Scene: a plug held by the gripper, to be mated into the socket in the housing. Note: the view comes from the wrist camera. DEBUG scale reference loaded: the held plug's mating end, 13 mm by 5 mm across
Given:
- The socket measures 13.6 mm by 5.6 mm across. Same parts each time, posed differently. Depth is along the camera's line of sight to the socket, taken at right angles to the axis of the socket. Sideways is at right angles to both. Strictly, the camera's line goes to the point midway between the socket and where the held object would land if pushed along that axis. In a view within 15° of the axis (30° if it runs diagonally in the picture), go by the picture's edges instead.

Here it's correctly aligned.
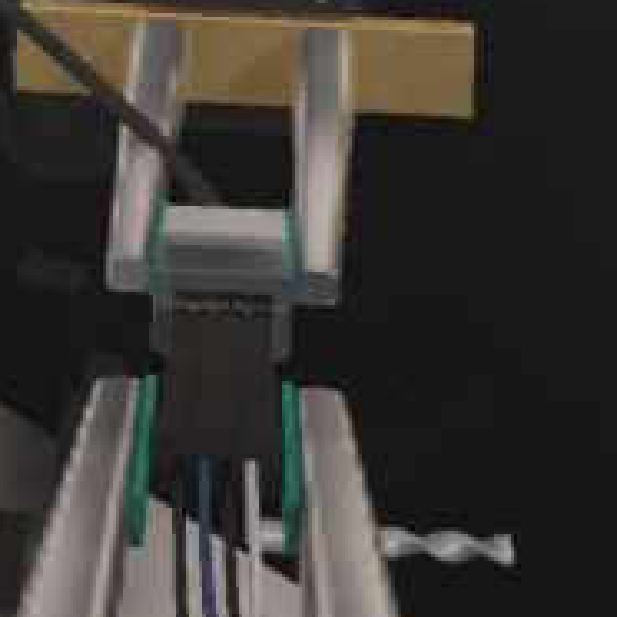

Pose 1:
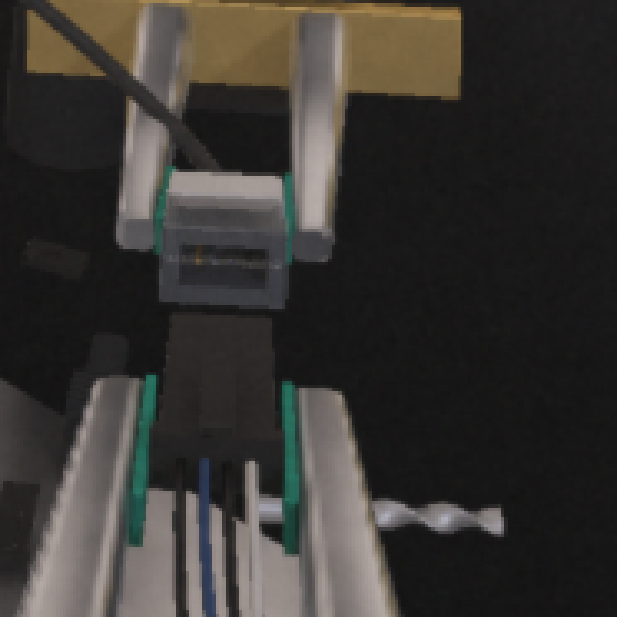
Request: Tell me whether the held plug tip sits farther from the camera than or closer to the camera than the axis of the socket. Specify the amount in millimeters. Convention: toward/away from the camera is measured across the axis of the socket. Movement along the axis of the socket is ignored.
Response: 0.0 mm

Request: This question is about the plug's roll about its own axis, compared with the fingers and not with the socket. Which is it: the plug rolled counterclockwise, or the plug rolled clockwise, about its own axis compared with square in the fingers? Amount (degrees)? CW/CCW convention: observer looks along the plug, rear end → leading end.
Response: 0°

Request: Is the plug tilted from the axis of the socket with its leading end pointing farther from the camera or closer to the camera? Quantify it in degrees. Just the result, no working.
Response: 0°

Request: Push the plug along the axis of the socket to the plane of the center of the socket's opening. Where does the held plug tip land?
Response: [223, 266]

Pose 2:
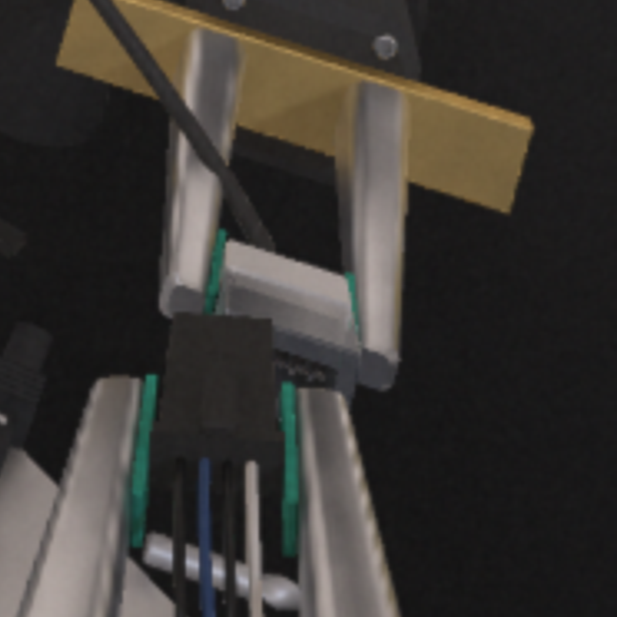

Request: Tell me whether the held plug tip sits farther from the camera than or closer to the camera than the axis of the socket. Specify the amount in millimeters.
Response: 4.9 mm closer

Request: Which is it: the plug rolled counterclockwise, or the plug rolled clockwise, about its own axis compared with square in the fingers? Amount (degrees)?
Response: 1° clockwise

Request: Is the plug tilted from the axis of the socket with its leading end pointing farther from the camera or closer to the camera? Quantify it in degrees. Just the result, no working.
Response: 0°

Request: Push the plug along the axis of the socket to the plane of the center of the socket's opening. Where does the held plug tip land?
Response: [221, 334]

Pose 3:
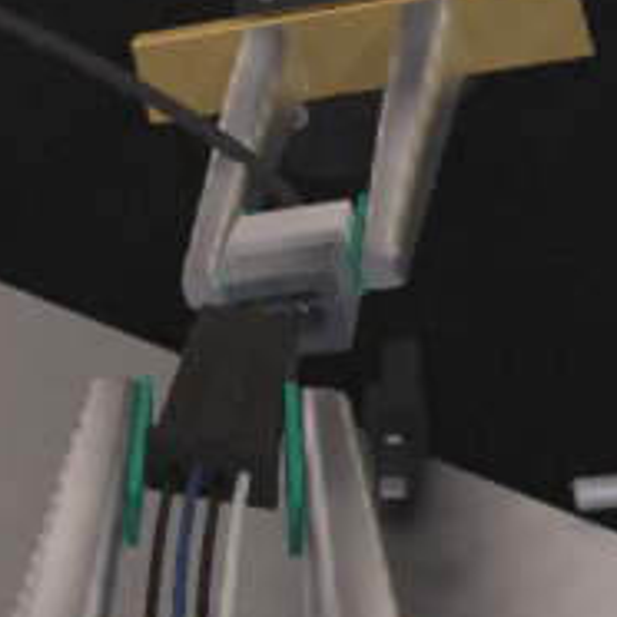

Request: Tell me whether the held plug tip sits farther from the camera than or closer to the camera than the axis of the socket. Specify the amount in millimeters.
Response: 2.8 mm closer

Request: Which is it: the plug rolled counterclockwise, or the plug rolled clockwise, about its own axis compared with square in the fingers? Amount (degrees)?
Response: 1° counterclockwise

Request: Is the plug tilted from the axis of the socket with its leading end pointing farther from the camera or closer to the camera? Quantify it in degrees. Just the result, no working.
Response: 1° closer

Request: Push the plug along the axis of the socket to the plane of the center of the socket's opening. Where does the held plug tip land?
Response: [264, 287]

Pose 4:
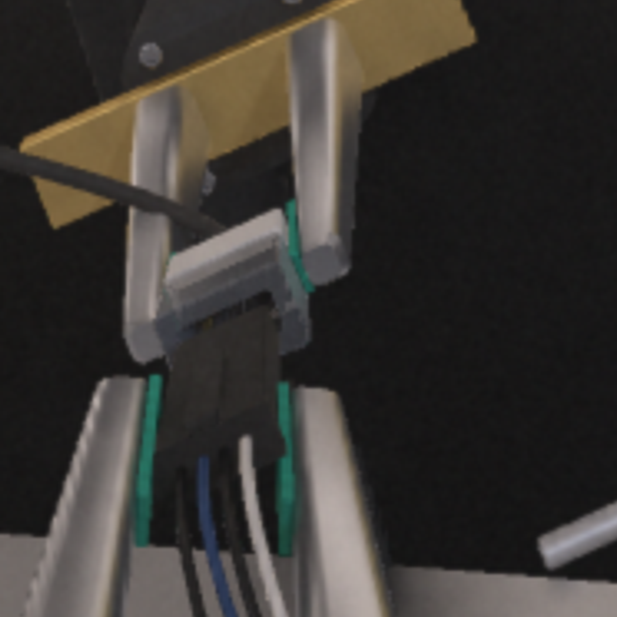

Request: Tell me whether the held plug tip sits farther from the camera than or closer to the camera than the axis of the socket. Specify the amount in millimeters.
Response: 0.1 mm farther

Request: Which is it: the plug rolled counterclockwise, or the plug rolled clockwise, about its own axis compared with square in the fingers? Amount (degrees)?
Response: 26° counterclockwise

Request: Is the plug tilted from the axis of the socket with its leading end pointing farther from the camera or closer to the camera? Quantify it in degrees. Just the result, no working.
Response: 0°

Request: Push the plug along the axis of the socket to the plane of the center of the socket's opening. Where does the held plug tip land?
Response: [230, 332]

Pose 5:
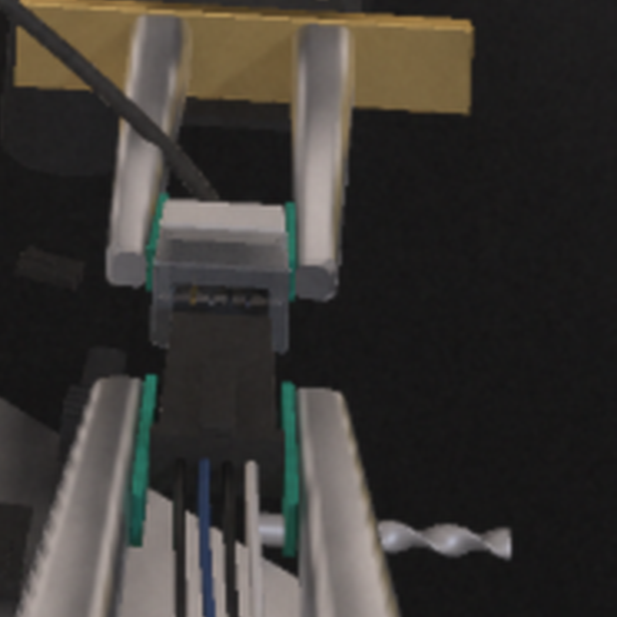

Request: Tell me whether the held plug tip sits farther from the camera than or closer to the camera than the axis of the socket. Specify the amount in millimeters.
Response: 0.0 mm

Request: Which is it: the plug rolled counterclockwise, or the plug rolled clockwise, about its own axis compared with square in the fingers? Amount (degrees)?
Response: 0°

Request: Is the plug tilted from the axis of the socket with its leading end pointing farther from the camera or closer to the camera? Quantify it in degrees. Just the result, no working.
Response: 0°

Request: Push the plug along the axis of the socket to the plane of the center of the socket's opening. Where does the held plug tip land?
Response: [222, 308]

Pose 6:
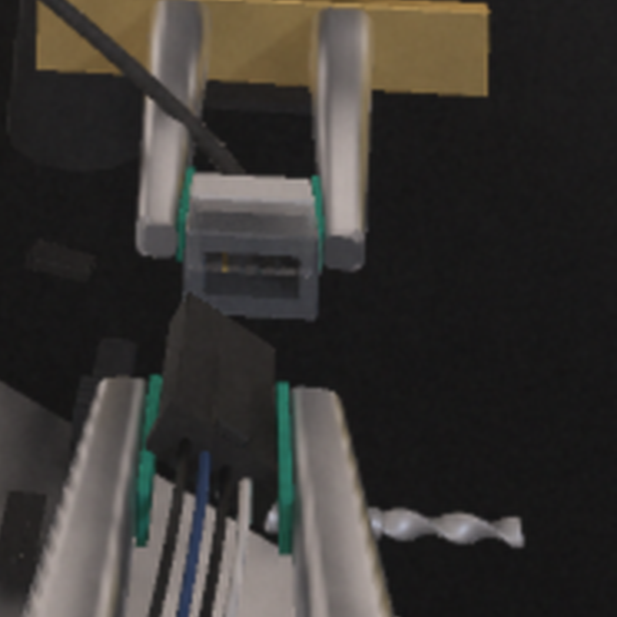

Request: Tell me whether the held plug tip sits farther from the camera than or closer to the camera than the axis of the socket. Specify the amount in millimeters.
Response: 3.5 mm farther

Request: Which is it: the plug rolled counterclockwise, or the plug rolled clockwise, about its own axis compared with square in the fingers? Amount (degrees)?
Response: 29° clockwise

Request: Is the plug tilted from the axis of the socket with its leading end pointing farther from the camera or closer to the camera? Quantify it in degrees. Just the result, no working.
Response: 0°

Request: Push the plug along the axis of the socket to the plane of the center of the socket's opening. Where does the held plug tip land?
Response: [222, 302]

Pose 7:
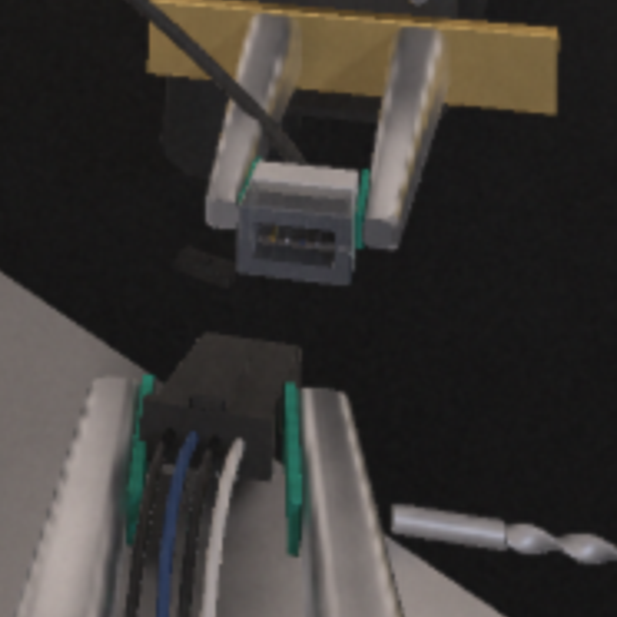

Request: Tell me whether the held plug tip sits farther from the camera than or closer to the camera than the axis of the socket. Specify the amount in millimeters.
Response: 0.5 mm closer

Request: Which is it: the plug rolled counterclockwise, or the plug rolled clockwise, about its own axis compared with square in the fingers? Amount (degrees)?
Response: 2° clockwise

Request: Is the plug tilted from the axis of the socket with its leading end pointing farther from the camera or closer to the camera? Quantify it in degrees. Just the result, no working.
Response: 8° farther

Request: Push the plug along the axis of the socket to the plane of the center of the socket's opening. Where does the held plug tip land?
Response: [286, 238]
